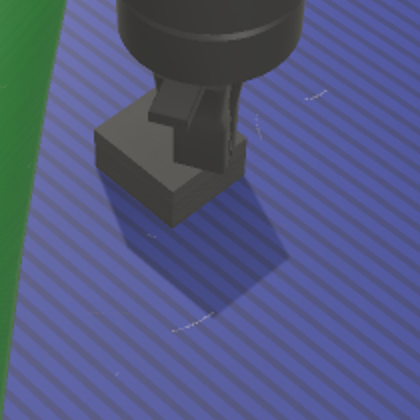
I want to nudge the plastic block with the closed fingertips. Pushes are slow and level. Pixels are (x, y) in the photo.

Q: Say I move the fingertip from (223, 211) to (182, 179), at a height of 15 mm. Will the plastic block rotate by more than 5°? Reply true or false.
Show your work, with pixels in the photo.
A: In the photo, it goes mostly left.
The center of mass is at (169, 152).
The push's line passes below the center of mass.
Pushing left, below the center of mass, turns it clockwise.
Answer: true
